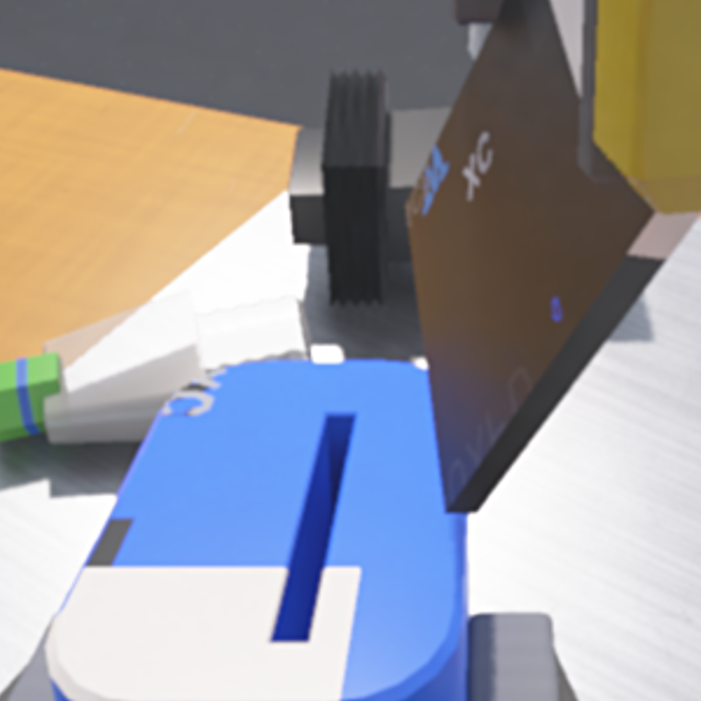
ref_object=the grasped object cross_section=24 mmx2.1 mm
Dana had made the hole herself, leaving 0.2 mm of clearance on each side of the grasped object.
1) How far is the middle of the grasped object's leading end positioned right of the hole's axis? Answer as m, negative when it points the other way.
0.008

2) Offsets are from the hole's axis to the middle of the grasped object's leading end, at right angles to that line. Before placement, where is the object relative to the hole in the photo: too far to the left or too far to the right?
It's too far to the right.

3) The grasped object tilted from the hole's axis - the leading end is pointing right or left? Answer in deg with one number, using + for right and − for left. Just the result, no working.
-18.0

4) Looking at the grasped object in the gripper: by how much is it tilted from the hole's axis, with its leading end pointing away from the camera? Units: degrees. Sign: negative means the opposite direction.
25.8

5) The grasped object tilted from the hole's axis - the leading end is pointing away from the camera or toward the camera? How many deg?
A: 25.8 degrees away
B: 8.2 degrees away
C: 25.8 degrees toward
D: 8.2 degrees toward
A

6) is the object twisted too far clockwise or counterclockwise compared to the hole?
counterclockwise

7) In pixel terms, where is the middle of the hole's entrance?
(319, 509)

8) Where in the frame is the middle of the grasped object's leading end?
(436, 345)

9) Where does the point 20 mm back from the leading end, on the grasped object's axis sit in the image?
(556, 137)

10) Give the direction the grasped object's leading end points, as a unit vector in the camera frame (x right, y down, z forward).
[-0.36, 0.69, 0.63]

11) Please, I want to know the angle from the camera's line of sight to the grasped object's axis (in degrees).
40.3 degrees

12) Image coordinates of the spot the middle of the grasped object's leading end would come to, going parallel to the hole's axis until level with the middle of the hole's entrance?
(439, 509)

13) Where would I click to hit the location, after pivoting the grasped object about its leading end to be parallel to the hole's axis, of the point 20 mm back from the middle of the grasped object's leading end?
(431, 52)
